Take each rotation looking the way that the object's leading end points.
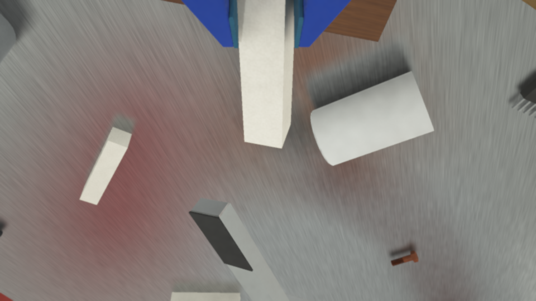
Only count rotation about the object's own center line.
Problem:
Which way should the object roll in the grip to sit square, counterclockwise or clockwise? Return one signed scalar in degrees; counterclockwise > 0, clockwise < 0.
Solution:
16

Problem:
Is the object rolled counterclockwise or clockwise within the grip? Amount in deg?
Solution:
clockwise, 16 deg
